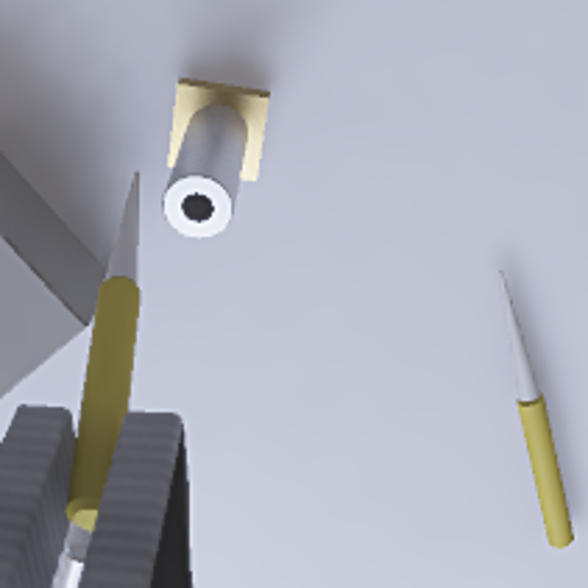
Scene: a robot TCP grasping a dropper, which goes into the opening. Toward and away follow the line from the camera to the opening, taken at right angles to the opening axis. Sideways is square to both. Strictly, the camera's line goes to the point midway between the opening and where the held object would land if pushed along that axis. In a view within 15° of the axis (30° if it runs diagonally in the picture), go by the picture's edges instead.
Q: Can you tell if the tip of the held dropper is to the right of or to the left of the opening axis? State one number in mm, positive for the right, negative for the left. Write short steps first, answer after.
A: Tip at [137, 173], opening at [197, 207]
Gap along the axis ≈ 1.9 mm
Pushed straight in, it lands at [139, 169]
Its miss has a component of 67.6 px to the left
Scale that way ≈ 5.89 px/mm
Offset = 67.6 / 5.89 = 11.5 mm
So: -11.5
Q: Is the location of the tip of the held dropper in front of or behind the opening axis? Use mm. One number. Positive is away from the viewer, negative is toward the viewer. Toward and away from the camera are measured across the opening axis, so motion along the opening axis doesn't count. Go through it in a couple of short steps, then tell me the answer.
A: Tip at [137, 173], opening at [197, 207]
Gap along the axis ≈ 1.9 mm
Pushed straight in, it lands at [139, 169]
Its miss has a component of 17.9 px toward the viewer
Scale that way ≈ 5.22 px/mm
Offset = 17.9 / 5.22 = 3.4 mm
So: -3.4
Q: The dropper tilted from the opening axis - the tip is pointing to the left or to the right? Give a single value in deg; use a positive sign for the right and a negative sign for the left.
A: -7
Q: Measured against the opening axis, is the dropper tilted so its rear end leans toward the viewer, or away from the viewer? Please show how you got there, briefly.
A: Tip at [137, 173]
50 mm back along its center line: [107, 389]
If it were straight, that would be at [69, 345]
The difference has a component of 33.7 px away from the viewer
At about 6.1 px/mm, that's 33.7 / 6.1 = 5.5 mm
Its rear end leans asin(5.5 / 50) = 6° that way, so its tip points toward the viewer
So: away
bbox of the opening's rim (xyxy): [181, 192, 214, 222]
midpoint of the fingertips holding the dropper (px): [103, 448]
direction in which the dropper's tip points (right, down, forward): [-0.08, -0.50, 0.86]
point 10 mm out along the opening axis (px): [190, 236]
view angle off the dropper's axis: 34 degrees
